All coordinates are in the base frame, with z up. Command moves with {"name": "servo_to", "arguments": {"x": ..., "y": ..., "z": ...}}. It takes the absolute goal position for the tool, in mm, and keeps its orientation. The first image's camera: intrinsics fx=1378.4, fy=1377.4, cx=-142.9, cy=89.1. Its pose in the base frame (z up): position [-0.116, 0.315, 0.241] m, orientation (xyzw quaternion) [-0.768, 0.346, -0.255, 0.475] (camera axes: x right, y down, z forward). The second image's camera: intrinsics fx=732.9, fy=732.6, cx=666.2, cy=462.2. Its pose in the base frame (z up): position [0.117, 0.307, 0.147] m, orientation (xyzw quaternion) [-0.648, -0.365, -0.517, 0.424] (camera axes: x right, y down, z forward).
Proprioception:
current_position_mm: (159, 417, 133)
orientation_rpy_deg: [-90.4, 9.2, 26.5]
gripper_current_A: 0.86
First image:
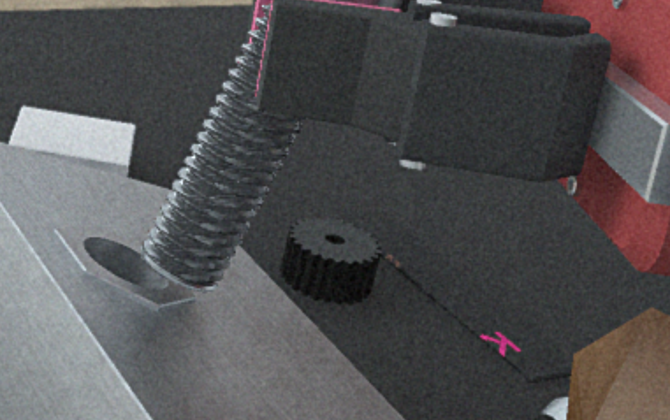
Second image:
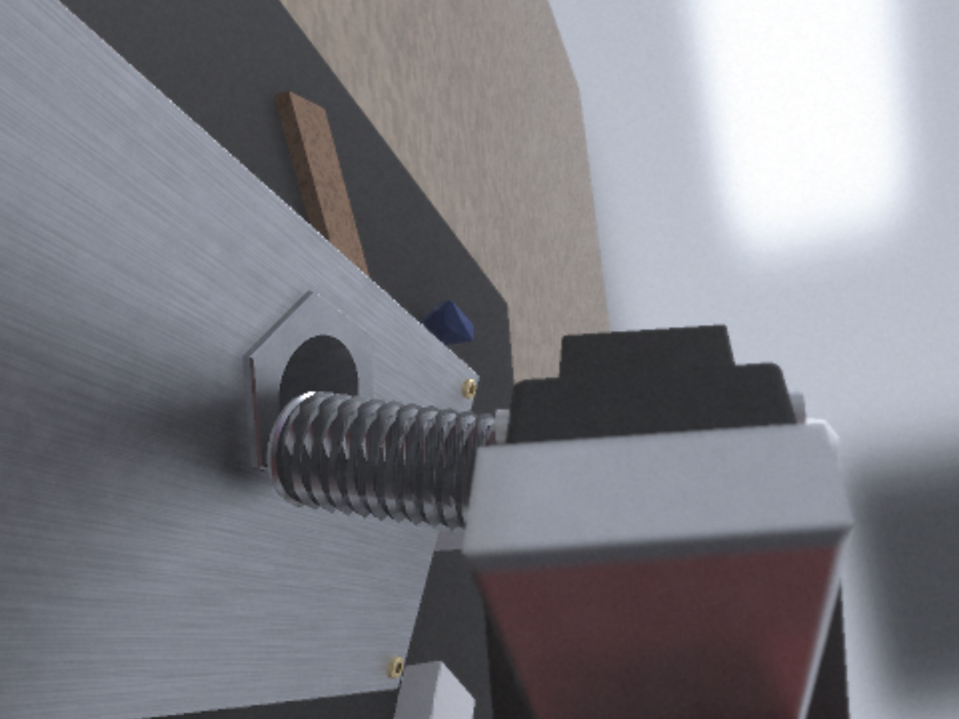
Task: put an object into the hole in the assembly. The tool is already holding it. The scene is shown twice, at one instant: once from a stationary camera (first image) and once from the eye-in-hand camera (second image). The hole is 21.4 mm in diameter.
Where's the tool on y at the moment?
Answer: 417 mm
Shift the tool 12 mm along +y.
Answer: {"name": "servo_to", "arguments": {"x": 159, "y": 429, "z": 133}}
